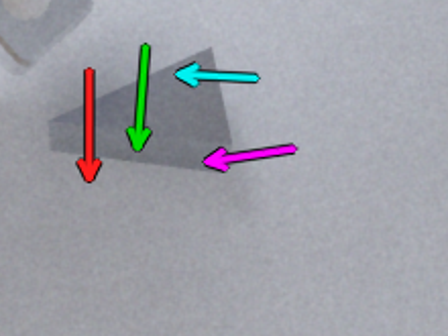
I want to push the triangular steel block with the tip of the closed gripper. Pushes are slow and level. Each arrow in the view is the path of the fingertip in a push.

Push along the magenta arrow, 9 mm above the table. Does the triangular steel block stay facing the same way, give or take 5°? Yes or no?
No
